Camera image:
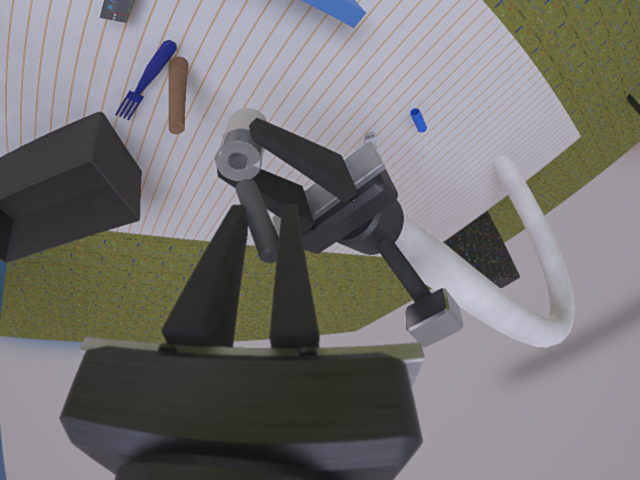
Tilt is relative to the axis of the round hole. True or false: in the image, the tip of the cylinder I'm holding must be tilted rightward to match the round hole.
True
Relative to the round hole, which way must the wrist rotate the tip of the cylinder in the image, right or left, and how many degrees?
Right, 21 degrees
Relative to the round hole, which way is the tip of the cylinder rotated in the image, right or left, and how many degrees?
Left, 21 degrees
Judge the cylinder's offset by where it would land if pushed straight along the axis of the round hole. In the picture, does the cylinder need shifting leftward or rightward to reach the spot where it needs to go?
It needs shifting leftward.
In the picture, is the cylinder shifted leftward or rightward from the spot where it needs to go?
It's shifted rightward.
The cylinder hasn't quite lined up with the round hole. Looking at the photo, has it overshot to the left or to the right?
It has overshot to the right.
